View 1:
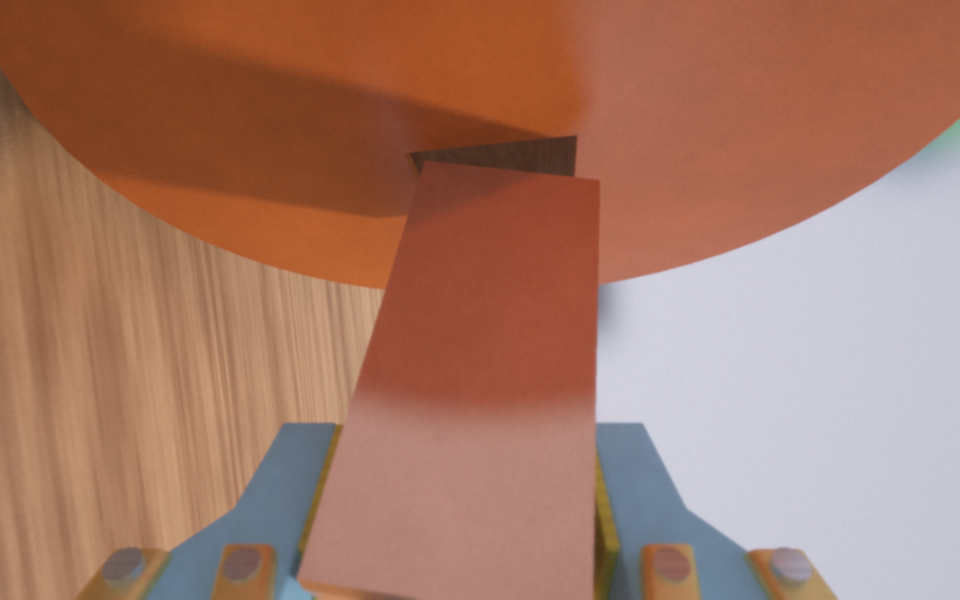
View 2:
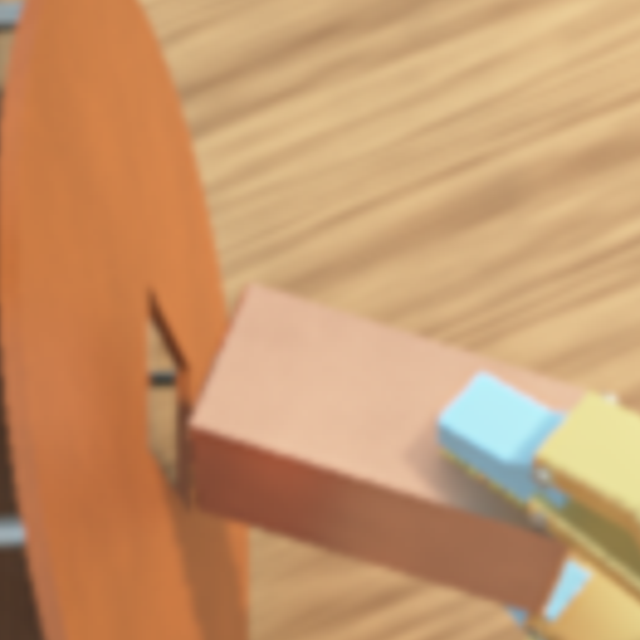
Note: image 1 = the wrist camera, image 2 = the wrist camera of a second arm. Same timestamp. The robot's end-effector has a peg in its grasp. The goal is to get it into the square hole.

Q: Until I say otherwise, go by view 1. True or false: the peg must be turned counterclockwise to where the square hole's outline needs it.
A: True
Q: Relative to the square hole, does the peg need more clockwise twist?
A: No.
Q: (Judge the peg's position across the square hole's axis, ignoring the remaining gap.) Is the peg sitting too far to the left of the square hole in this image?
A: No
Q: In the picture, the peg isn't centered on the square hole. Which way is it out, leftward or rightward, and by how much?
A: Rightward, 1.7 mm
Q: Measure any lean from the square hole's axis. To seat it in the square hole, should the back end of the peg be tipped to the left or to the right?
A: right
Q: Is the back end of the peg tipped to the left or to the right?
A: left
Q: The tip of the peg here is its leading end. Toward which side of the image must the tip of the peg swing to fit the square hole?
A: Left
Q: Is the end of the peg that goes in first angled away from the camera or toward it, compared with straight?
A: away
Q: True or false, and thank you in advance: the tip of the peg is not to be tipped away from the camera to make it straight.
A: True
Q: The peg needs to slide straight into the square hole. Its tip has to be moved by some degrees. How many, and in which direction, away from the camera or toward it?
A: 19 degrees, toward the camera.
